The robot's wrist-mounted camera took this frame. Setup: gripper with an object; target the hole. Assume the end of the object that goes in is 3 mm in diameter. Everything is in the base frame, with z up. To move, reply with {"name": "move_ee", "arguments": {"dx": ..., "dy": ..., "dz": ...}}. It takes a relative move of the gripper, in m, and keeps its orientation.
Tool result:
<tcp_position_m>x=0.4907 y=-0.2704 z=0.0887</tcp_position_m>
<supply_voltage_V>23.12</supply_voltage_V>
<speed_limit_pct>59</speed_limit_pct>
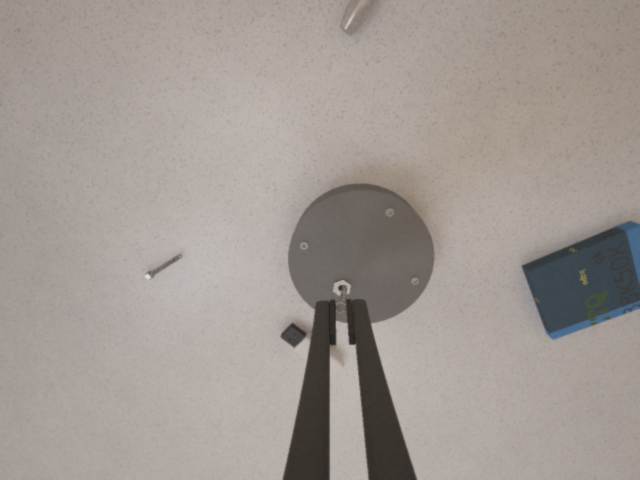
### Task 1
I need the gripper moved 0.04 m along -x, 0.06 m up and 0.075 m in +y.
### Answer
{"name": "move_ee", "arguments": {"dx": -0.0400, "dy": 0.0750, "dz": 0.0600}}
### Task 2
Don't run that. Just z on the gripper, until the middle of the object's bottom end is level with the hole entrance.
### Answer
{"name": "move_ee", "arguments": {"dx": 0.0000, "dy": 0.0000, "dz": -0.0083}}
